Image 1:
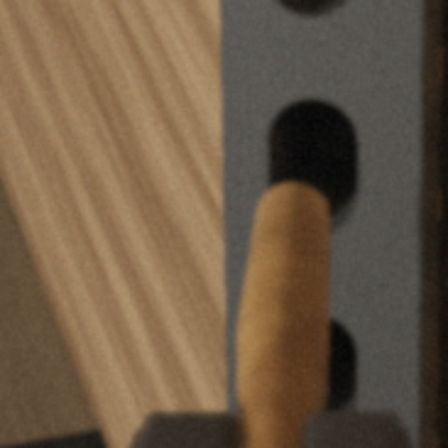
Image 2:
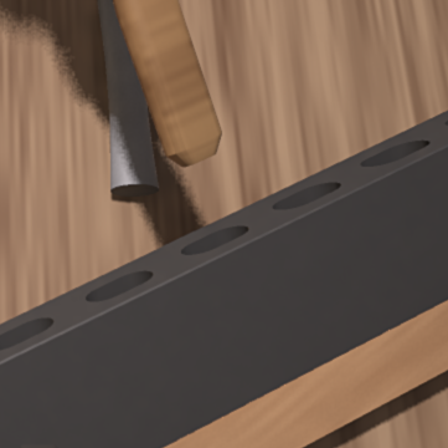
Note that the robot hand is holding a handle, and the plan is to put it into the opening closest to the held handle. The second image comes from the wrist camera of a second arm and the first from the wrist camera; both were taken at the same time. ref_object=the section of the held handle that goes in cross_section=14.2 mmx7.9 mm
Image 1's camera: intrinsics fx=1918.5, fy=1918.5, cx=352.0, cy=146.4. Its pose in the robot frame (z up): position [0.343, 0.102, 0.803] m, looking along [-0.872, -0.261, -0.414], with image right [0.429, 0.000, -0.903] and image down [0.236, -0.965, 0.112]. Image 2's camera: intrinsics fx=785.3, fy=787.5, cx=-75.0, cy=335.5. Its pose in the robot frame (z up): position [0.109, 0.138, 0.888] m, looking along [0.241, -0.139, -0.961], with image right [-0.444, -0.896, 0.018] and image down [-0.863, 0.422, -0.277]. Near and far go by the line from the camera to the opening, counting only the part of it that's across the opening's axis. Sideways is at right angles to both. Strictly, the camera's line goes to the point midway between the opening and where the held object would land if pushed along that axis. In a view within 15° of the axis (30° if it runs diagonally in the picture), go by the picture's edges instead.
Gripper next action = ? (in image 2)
Swing the handle's rear end 3° to the right and 5° nearer to the camera, pivoting on its leading end. Move the handle 2 mm to the left and 1 mm nearer to the camera. Then push it straight in.
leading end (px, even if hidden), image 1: (294, 234)
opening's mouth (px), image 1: (312, 168)
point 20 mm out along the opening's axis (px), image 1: (291, 218)
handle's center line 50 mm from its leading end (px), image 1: (276, 419)
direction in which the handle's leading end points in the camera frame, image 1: [0.00, -0.26, 0.96]
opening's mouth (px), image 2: (214, 240)
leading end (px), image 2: (199, 160)
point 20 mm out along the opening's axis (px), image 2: (191, 161)
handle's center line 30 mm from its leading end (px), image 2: (156, 35)
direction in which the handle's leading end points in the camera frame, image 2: [0.39, 0.90, 0.19]
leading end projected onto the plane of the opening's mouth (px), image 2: (221, 236)
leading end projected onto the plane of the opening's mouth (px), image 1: (314, 185)
